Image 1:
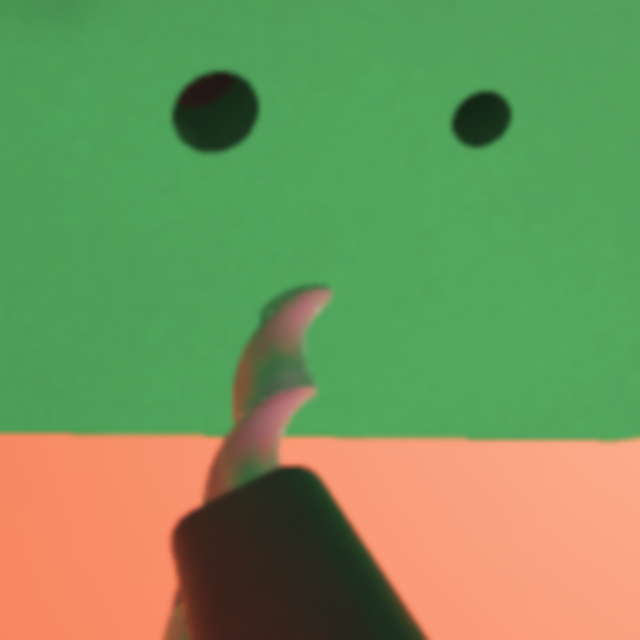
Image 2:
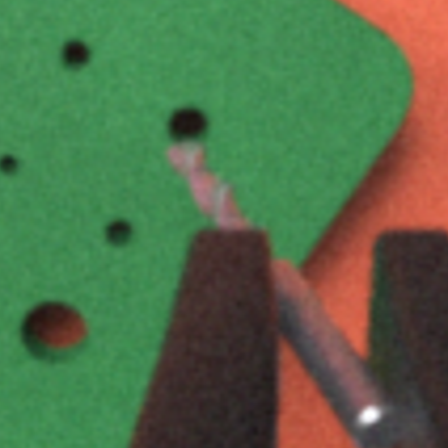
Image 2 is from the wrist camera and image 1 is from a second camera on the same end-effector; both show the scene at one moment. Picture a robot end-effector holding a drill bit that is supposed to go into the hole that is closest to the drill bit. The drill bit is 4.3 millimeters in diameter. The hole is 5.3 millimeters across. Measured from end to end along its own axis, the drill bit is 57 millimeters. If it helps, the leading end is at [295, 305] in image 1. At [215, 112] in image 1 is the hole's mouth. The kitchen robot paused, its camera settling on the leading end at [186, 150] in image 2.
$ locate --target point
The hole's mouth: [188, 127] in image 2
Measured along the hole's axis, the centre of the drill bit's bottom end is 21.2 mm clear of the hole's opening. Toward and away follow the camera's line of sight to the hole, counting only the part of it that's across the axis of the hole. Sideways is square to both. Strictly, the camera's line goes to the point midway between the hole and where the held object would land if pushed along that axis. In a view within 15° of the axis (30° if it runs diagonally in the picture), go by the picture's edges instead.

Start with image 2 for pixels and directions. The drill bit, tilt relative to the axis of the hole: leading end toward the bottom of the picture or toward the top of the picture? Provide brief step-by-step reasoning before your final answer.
Leading end at [186, 150]
50 mm back along its center line: [345, 382]
If it were straight, that would be at [178, 292]
The difference has a component of 100.7 px toward the bottom of the picture
At about 12.22 px/mm, that's 100.7 / 12.22 = 8.2 mm
Its tail end leans asin(8.2 / 50) = 9° that way, so its leading end points toward the top of the picture
Answer: Up
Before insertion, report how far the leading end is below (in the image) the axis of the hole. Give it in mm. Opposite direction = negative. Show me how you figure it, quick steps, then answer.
Leading end at [186, 150], hole at [188, 127]
Gap along the axis ≈ 21.2 mm
Pushed straight in, it lands at [188, 115]
Its miss has a component of 12.2 px toward the top of the picture
Scale that way ≈ 7.96 px/mm
Offset = 12.2 / 7.96 = 1.5 mm
Answer: -1.5
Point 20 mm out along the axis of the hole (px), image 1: [279, 272]
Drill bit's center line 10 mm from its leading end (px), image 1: [272, 395]
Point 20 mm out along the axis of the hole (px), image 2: [186, 162]
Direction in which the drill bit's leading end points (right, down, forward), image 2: [-0.26, -0.49, 0.83]
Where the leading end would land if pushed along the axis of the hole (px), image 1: [225, 133]
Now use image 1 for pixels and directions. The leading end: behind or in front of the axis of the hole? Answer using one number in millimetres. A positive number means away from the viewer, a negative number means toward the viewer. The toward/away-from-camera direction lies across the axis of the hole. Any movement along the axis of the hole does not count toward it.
1.5
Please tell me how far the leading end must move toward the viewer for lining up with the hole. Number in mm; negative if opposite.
1.5
